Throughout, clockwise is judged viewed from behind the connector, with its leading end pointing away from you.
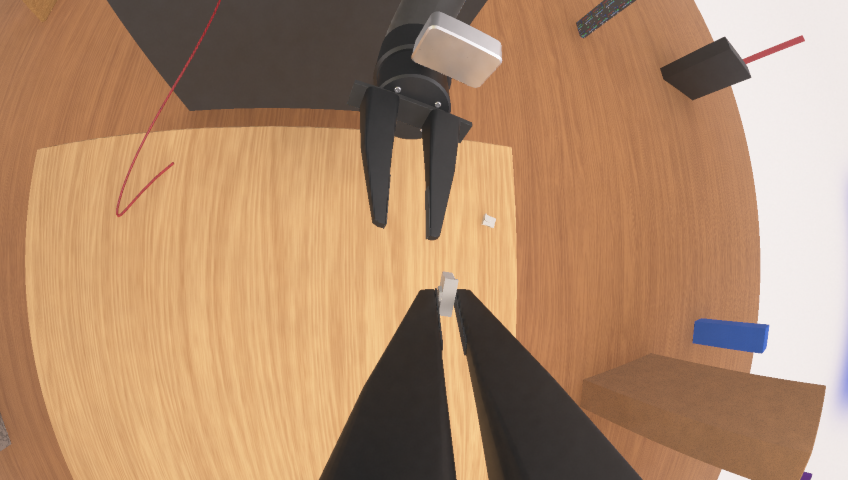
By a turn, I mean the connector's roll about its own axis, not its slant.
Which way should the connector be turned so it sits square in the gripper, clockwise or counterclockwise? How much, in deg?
counterclockwise, 9°

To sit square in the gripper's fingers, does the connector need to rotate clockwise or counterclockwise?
counterclockwise
